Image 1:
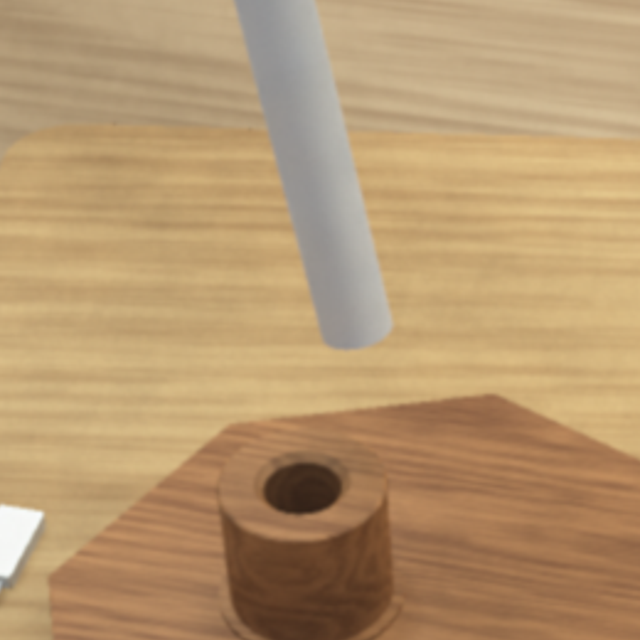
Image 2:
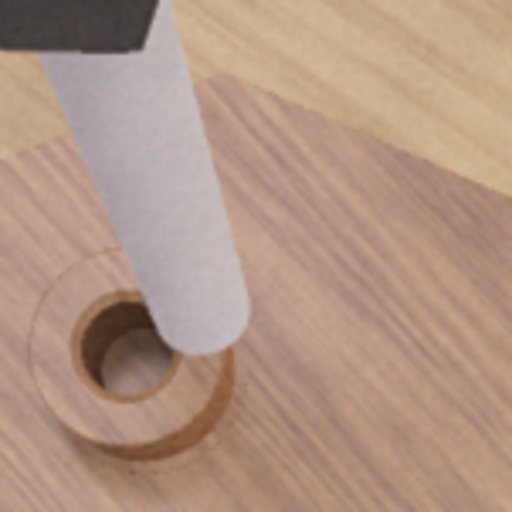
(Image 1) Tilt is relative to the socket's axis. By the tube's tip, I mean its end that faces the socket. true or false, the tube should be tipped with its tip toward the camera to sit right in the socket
false
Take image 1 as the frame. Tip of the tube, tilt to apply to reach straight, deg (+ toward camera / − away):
-8°
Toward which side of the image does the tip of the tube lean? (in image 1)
Right
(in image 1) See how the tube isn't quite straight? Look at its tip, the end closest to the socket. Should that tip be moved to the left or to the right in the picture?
Left
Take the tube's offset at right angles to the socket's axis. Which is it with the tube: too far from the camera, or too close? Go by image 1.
Too far from the camera, 6.4 mm.
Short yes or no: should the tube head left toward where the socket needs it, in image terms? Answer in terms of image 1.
Yes
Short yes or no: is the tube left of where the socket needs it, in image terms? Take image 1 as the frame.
No
